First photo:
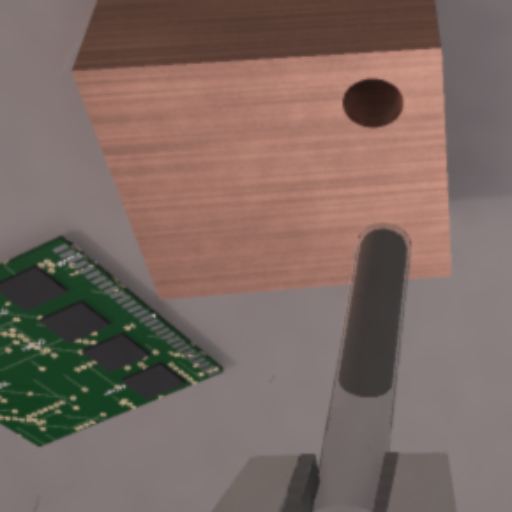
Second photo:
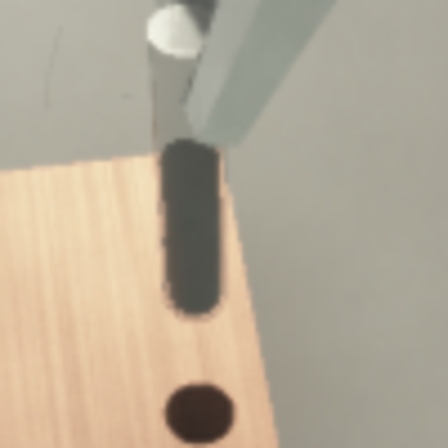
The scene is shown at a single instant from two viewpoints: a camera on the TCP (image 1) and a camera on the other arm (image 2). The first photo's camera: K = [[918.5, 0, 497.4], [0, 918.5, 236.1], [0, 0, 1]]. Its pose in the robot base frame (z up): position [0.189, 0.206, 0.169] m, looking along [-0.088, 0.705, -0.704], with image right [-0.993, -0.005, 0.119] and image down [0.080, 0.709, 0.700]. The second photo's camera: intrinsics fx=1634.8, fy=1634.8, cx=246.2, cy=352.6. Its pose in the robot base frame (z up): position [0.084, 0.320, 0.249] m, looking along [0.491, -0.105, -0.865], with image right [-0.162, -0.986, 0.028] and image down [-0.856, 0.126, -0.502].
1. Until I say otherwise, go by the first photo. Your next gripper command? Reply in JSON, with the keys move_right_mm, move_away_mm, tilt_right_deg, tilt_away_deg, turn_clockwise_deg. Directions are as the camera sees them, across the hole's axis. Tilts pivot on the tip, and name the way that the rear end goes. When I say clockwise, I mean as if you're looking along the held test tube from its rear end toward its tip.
{"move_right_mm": -1.0, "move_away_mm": -0.9, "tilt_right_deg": 7, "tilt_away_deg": -1, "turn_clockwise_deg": 0}
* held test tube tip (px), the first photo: (385, 240)
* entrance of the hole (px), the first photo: (373, 103)
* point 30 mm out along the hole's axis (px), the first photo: (377, 222)
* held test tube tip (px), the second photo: (194, 300)
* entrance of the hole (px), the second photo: (200, 413)
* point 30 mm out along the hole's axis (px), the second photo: (200, 305)
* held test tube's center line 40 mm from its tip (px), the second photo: (186, 68)
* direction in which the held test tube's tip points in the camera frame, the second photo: [0.00, 0.61, 0.79]
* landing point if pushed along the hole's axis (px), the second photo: (194, 419)
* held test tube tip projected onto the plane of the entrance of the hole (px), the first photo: (378, 107)

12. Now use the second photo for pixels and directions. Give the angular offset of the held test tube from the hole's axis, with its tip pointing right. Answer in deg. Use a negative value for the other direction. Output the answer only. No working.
1
